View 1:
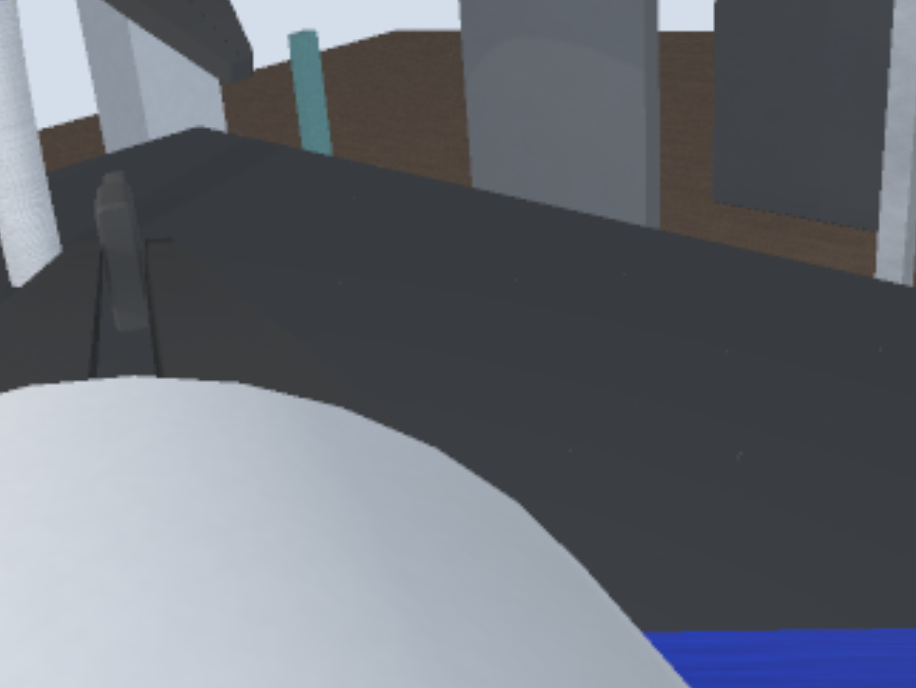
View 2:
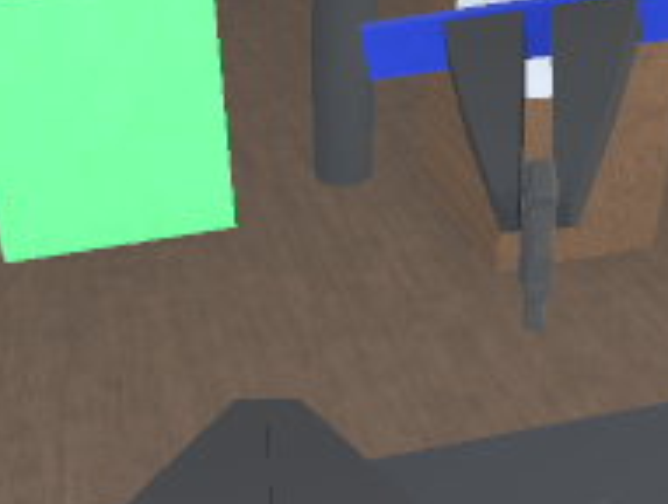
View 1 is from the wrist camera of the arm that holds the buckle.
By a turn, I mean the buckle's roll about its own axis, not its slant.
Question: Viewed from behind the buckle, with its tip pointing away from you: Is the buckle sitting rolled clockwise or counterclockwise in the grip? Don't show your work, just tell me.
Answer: Counterclockwise
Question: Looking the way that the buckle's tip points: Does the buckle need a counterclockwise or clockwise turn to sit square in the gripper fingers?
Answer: Clockwise
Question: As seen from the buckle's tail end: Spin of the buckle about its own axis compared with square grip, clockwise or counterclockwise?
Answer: Counterclockwise
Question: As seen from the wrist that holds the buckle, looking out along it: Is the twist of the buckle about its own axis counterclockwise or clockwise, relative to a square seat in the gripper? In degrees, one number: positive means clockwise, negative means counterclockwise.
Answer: -9
